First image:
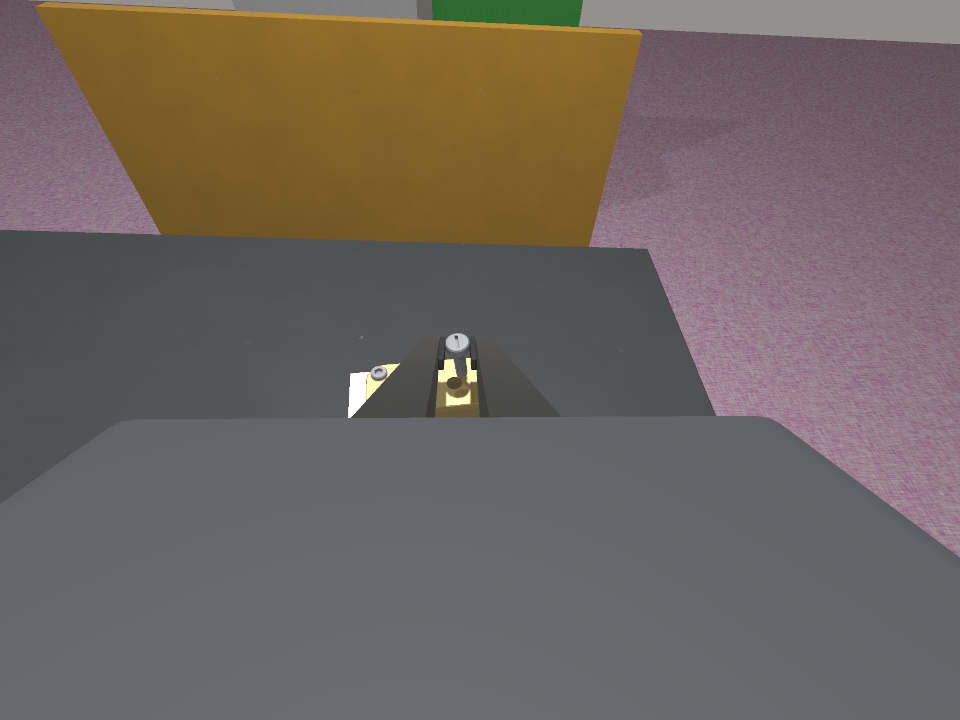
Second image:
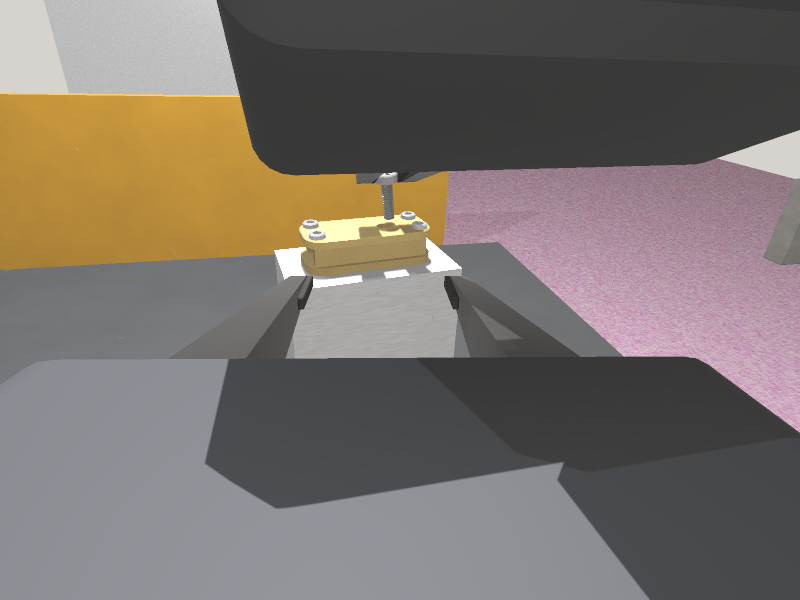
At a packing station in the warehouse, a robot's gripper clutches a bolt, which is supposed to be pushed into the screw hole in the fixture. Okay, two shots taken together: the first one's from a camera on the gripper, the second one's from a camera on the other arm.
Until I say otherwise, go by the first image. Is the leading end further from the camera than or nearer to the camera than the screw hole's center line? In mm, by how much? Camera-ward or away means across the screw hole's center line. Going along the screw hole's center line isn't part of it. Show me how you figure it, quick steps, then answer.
The first image: leading end at x=461, y=372, screw hole at x=454, y=383
The second image: leading end at x=389, y=217, screw hole at x=383, y=226
Let g be the gap along the axis, d the offset away from the first image's camera, and s the offset to the right in the first image
s ≈ 3.1 mm
In the first image it looks 4.1 mm out along the axis: 0.62 g + 0.78 d - 0.01 s = 4.1
In the second image it looks 3.6 mm out along the axis: 0.94 g + 0.32 d + 0.07 s = 3.6
Solving: g = 2.5 mm, d = 3.3 mm
Answer: Further, 3.3 mm
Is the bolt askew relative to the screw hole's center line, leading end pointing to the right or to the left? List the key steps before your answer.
Leading end at x=461, y=372
20 mm back along its center line: x=457, y=342
If it were straight, that would be at x=462, y=339
The difference has a component of 5.2 px to the left
At about 2.61 px/mm, that's 5.2 / 2.61 = 2.0 mm
Its tail end leans asin(2.0 / 20) = 6° that way, so its leading end points to the right
Answer: Right
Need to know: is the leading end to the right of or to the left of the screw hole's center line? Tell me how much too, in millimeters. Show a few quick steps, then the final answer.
Leading end at x=461, y=372, screw hole at x=454, y=383
Gap along the axis ≈ 2.5 mm
Pushed straight in, it lands at x=461, y=376
Its miss has a component of 7.5 px to the right
Scale that way ≈ 2.39 px/mm
Offset = 7.5 / 2.39 = 3.1 mm
Answer: Right, 3.1 mm
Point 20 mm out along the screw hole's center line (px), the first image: x=454, y=350
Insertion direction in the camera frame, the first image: [-0.04, 0.66, 0.75]
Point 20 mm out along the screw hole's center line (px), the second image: x=384, y=180
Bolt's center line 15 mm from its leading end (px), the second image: x=386, y=185
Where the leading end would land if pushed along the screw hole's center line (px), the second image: x=389, y=223
